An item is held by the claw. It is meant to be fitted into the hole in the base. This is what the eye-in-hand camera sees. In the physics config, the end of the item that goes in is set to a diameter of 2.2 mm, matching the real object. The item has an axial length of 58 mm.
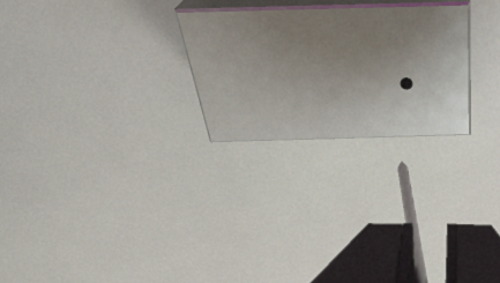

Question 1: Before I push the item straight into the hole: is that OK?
Not yet. Tilt the item's back end 6° left and 2° away from the camera, pivoting on its tip. Shift the item 2 mm towards the camera. Then slide it straight in.
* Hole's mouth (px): (406, 83)
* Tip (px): (401, 161)
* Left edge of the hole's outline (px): (399, 82)
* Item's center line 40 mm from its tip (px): (419, 273)
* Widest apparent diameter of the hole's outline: 13 px
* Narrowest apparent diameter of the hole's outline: 12 px
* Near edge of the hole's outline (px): (406, 77)
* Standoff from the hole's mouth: 36 mm
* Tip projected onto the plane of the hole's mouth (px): (407, 91)
